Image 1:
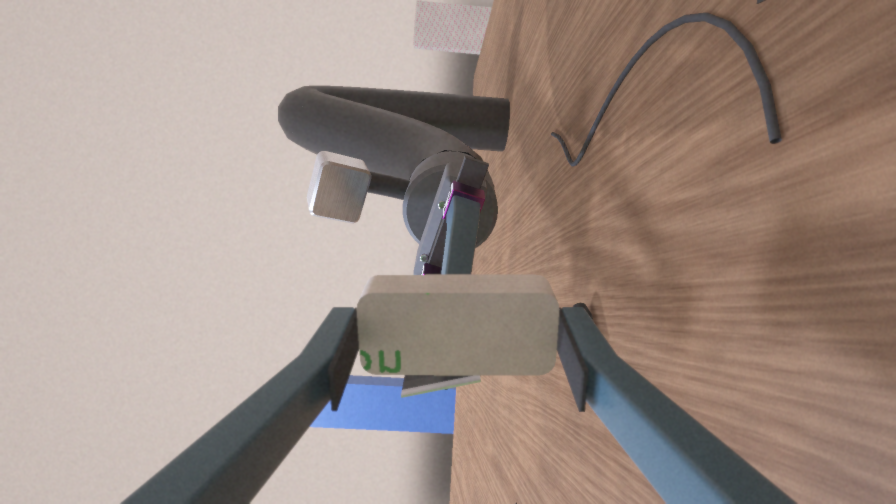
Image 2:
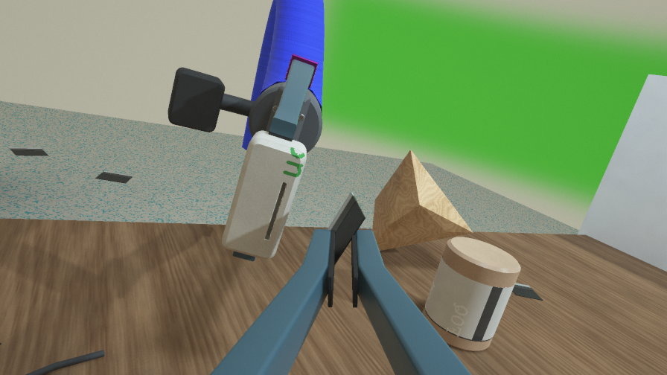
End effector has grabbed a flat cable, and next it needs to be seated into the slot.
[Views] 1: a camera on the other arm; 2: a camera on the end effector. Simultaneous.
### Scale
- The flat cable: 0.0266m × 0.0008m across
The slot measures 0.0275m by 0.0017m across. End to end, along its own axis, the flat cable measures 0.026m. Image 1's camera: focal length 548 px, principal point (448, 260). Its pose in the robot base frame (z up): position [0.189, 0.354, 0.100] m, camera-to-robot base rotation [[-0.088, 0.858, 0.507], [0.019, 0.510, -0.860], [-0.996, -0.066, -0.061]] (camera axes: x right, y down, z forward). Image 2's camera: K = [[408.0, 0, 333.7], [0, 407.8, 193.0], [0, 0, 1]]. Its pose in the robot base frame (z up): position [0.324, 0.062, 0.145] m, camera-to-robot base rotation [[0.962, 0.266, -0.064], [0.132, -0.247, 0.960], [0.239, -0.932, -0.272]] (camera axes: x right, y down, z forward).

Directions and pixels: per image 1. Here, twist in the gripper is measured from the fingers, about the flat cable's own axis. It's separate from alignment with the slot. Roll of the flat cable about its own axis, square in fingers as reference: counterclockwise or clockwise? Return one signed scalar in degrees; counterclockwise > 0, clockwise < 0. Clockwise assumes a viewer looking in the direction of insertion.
-31

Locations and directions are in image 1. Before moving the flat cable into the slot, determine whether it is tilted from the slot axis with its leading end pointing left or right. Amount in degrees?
Right, 1°

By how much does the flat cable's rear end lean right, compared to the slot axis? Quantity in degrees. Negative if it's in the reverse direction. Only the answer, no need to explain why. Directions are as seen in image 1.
-1

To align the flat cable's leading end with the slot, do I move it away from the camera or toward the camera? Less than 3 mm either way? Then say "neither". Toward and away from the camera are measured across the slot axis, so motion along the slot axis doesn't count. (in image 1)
Toward

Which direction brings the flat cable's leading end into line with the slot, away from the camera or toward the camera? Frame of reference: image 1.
Toward

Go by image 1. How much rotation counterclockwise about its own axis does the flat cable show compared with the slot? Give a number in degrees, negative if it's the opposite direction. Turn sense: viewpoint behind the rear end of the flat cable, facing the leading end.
-12

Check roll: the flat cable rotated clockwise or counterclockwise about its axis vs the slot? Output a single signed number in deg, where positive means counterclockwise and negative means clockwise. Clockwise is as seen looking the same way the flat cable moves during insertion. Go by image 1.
-12

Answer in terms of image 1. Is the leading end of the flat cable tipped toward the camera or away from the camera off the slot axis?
Toward

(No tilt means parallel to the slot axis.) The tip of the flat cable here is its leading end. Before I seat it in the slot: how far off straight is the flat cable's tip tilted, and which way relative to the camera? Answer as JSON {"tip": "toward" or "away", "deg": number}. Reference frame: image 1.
{"tip": "toward", "deg": 5}
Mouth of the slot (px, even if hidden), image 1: (464, 330)
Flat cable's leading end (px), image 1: (440, 388)
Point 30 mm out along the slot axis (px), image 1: (463, 292)
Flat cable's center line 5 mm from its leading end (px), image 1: (441, 381)
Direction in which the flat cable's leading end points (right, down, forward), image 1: [0.00, 0.24, -0.97]
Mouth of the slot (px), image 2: (275, 212)
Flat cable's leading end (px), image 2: (335, 218)
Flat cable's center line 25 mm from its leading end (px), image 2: (345, 246)
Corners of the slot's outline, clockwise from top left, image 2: (282, 182), (286, 183), (268, 240), (264, 239)
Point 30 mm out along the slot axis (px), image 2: (268, 244)
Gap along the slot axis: 6.4 mm
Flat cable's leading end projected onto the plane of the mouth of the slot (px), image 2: (334, 212)
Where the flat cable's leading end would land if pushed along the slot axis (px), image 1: (440, 400)

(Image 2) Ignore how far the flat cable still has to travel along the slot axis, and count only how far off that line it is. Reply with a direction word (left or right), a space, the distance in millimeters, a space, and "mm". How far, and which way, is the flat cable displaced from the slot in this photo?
right 25.2 mm

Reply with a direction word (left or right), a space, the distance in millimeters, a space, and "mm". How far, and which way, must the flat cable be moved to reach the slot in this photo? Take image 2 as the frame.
left 25.2 mm
